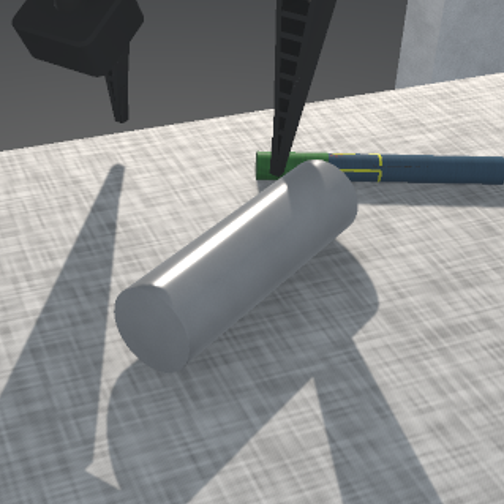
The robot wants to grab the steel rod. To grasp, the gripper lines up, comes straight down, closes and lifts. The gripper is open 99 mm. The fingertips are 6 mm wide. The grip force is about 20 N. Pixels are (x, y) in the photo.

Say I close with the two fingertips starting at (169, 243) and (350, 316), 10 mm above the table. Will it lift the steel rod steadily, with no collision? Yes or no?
Yes
